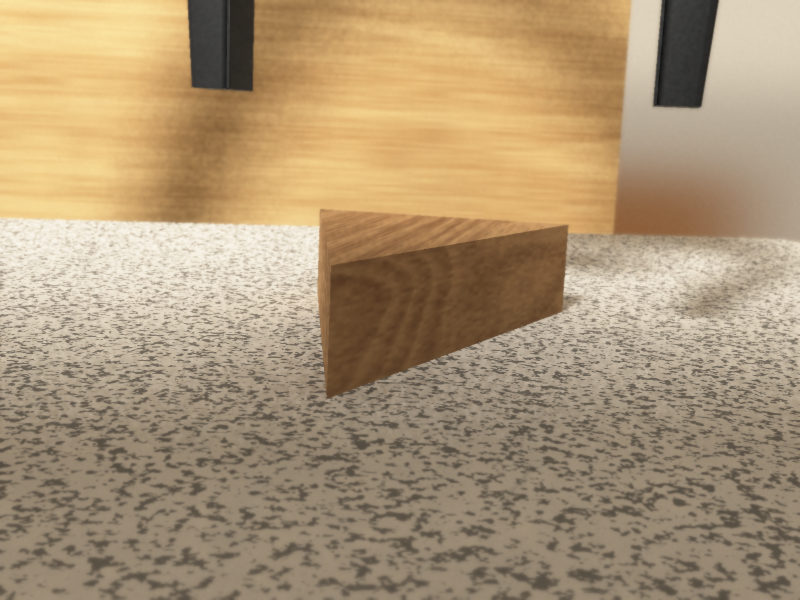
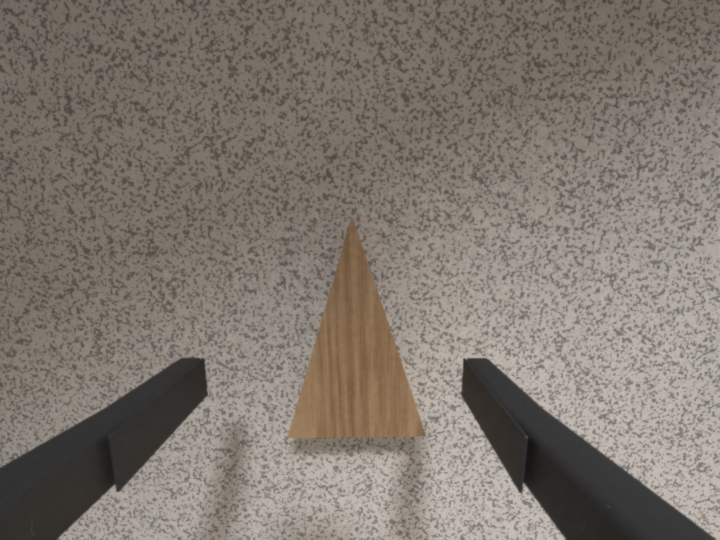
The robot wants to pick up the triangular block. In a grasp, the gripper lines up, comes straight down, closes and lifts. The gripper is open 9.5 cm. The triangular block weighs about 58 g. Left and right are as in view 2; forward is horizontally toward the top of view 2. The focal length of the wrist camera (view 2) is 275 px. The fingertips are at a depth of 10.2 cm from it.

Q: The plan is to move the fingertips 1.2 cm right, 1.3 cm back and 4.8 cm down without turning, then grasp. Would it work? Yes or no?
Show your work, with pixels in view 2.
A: Open fingertips: [278, 351] and [451, 351]
Their height above the table: 0.8 cm
Way in: clear.
The fingers overlap it by 1.7 cm from their tips.
Width at the pads: 5.0 cm
Once gripped, the pads press on it about 20° from head-on.
Weight: about 58 g
Center of mass: [355, 358], 0.2 cm horizontally from the middle of where it's gripped
The pads can hold that.
Answer: Yes
